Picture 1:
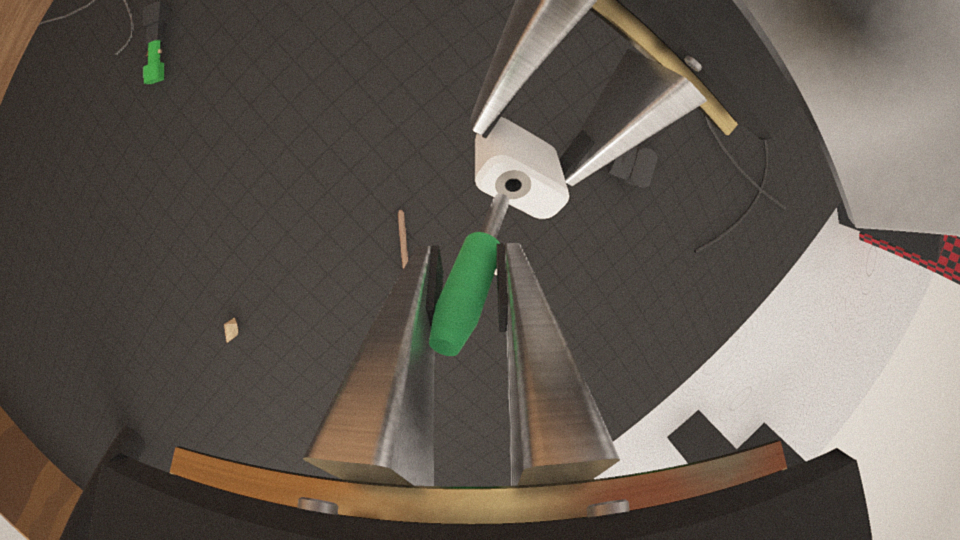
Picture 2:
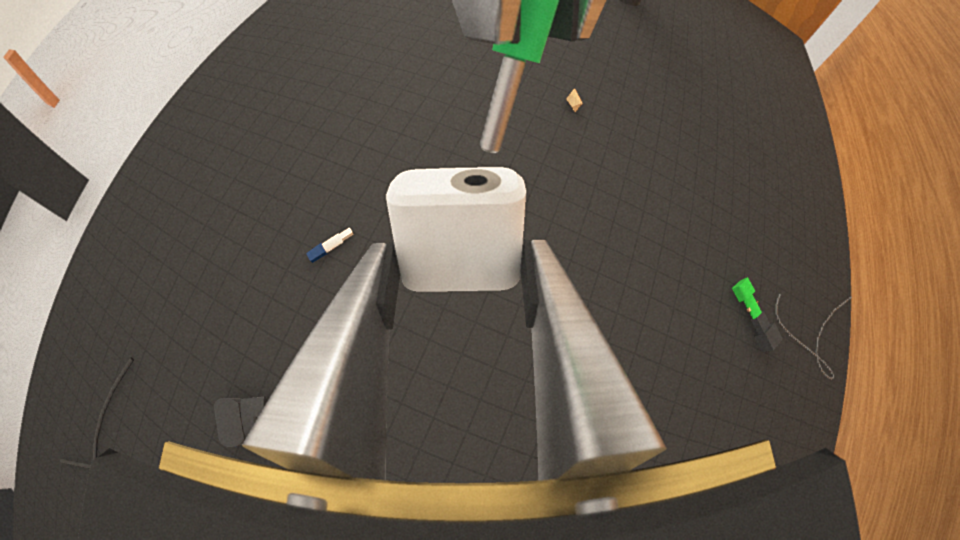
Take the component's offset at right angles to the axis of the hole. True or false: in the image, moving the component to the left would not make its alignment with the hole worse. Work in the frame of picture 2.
True
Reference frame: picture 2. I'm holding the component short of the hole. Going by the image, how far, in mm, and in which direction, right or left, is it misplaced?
2.5 mm, right
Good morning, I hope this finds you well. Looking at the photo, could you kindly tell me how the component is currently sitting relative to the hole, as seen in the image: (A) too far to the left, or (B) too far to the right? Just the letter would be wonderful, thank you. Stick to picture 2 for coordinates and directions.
B
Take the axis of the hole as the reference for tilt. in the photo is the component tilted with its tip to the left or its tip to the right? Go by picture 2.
left
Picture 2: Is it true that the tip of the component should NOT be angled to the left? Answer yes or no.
yes
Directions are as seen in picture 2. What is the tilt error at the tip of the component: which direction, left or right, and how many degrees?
Left, 15°
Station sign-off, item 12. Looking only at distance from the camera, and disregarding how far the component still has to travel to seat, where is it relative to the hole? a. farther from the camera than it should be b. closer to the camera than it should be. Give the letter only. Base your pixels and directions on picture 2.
a
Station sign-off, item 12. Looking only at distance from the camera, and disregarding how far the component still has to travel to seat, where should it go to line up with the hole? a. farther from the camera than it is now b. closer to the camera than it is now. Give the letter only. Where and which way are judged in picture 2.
b
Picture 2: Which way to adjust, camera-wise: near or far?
Near.
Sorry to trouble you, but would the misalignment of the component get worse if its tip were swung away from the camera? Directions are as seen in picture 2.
No
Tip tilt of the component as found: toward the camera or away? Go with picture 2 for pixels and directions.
As found, the tip is tilted 7° toward the camera.
